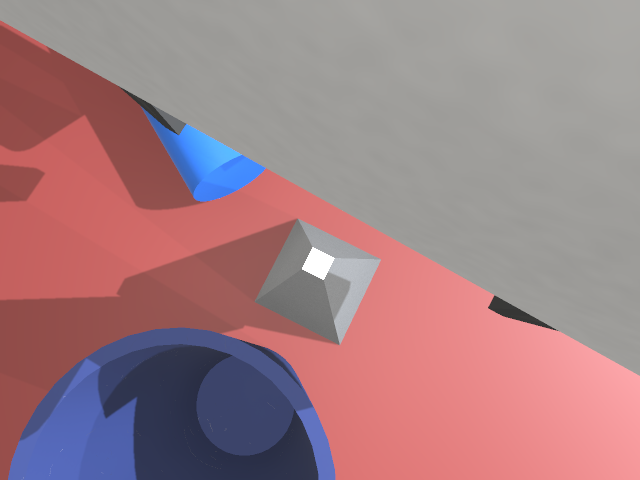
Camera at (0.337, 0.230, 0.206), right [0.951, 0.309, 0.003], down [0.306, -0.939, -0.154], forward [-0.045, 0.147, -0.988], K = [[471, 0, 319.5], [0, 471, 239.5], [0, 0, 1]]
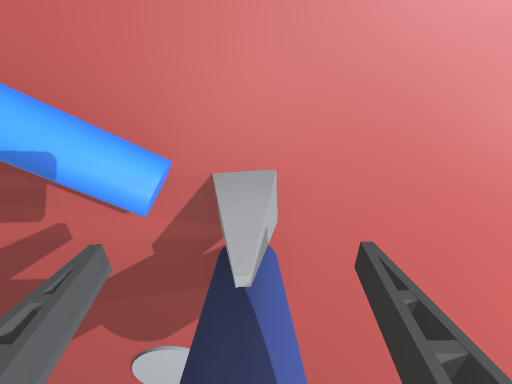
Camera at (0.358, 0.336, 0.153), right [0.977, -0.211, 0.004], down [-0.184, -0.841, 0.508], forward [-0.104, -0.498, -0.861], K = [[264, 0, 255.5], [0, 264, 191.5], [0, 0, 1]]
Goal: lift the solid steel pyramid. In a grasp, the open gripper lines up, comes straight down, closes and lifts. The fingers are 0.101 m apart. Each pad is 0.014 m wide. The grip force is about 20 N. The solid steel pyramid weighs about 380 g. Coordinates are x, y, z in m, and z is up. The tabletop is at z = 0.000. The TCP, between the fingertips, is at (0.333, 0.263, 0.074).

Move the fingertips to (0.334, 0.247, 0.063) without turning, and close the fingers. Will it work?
Yes.

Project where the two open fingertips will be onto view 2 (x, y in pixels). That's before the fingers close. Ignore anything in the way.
(136, 262) and (351, 260)
